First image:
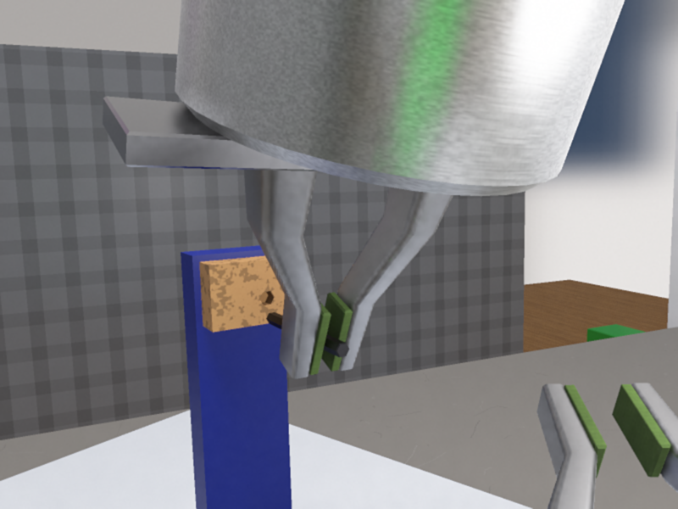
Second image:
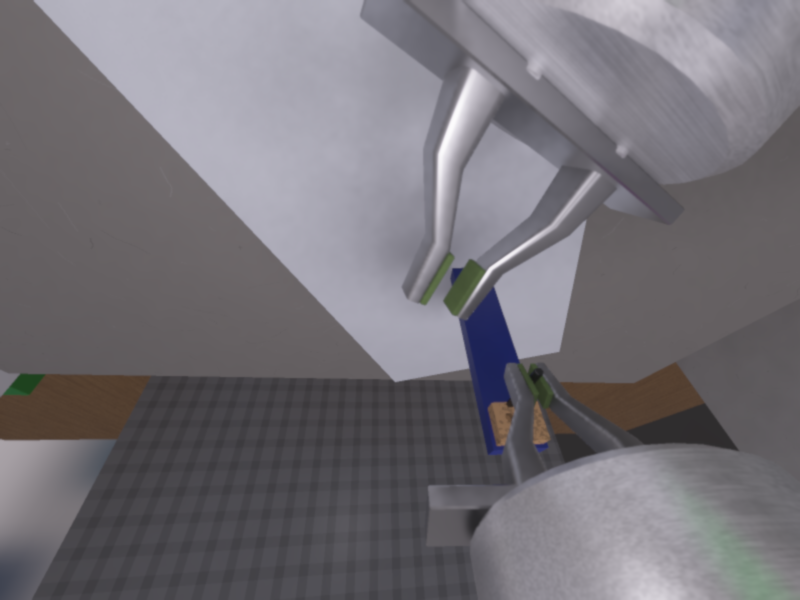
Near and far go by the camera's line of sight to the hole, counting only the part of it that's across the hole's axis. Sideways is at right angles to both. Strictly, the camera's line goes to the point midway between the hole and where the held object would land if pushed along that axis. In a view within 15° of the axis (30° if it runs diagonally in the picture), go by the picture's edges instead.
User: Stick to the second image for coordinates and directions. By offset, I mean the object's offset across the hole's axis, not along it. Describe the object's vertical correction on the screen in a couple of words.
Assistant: Move it down
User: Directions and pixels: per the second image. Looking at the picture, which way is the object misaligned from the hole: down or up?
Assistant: Up
